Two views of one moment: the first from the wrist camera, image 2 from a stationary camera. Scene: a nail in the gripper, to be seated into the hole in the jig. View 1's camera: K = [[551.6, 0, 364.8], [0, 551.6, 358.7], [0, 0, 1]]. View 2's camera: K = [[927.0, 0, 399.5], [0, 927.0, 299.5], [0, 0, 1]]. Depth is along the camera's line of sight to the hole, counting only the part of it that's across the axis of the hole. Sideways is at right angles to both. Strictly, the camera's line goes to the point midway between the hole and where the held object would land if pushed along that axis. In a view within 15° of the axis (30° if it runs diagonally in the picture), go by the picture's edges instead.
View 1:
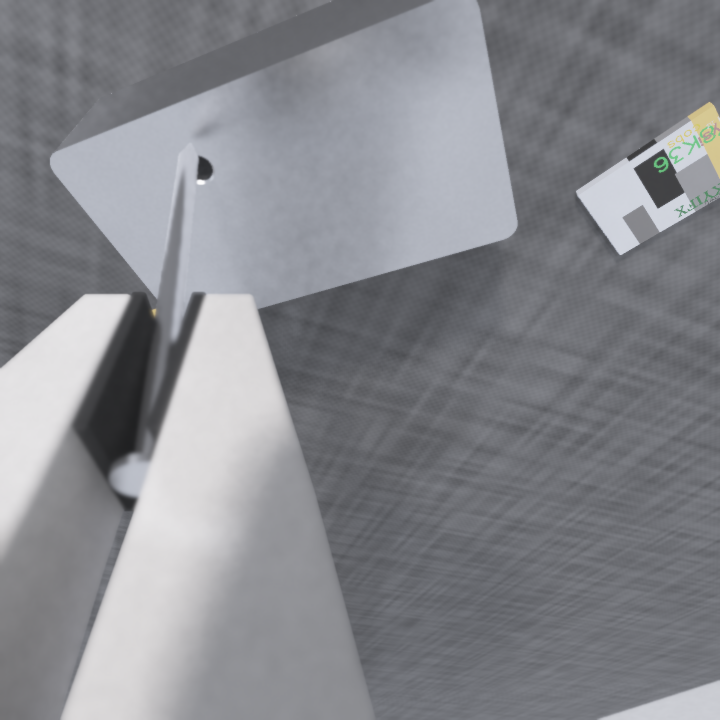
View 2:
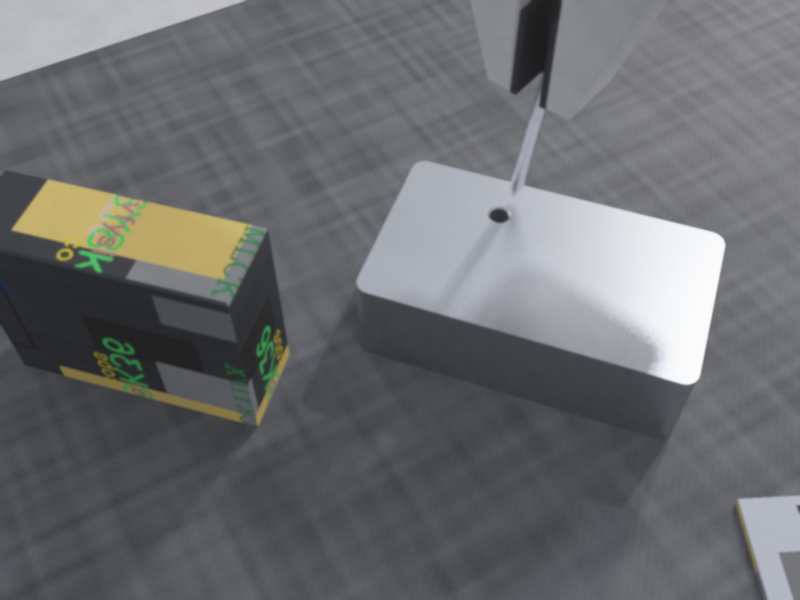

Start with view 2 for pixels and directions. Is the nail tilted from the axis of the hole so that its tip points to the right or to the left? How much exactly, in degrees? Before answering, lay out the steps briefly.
Tip at [513, 197]
30 mm back along its center line: [535, 120]
If it were straight, that would be at [525, 107]
The difference has a component of 11.8 px to the right
At about 4.38 px/mm, that's 11.8 / 4.38 = 2.7 mm
Its tail end leans asin(2.7 / 30) = 5° that way, so its tip points to the left
=> left, 5°

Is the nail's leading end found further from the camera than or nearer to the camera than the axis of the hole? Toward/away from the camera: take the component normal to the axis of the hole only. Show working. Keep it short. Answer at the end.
View 2: tip at [513, 197], hole at [499, 214]
View 1: tip at [190, 144], hole at [199, 170]
Let g be the gap along the axis, d the offset away from view 2's camera, and s the offset to the right in view 2
s ≈ 2.9 mm
In view 2 it looks 4.7 mm out along the axis: 0.68 g + 0.73 d - 0.01 s = 4.7
In view 1 it looks -3.4 mm out along the axis: 0.52 g - 0.4 d - 0.75 s = -3.4
Solving: g = 1.5 mm, d = 5.1 mm
=> further

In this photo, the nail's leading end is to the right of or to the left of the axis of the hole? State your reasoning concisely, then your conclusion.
Tip at [513, 197], hole at [499, 214]
Gap along the axis ≈ 1.5 mm
Pushed straight in, it lands at [512, 201]
Its miss has a component of 11.4 px to the right
Scale that way ≈ 3.92 px/mm
Offset = 11.4 / 3.92 = 2.9 mm
=> right

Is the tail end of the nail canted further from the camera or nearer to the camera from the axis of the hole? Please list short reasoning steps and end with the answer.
Tip at [513, 197]
30 mm back along its center line: [535, 120]
If it were straight, that would be at [525, 107]
The difference has a component of 10.7 px nearer to the camera
At about 2.92 px/mm, that's 10.7 / 2.92 = 3.7 mm
Its tail end leans asin(3.7 / 30) = 7° that way, so its tip points further from the camera
=> nearer

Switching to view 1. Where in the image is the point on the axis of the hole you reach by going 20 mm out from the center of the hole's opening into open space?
[174, 228]

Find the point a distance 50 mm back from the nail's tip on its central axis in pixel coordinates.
[164, 350]

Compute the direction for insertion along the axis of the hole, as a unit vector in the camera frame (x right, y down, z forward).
[0.00, -0.72, 0.69]

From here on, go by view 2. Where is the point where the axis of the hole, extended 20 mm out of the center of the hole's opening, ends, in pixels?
[506, 157]

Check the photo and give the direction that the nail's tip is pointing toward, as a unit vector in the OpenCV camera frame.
[-0.07, 0.49, 0.87]

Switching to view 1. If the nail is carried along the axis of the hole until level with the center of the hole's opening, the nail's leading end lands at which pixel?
[192, 140]

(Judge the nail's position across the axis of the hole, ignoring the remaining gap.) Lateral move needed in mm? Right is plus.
3.2 mm
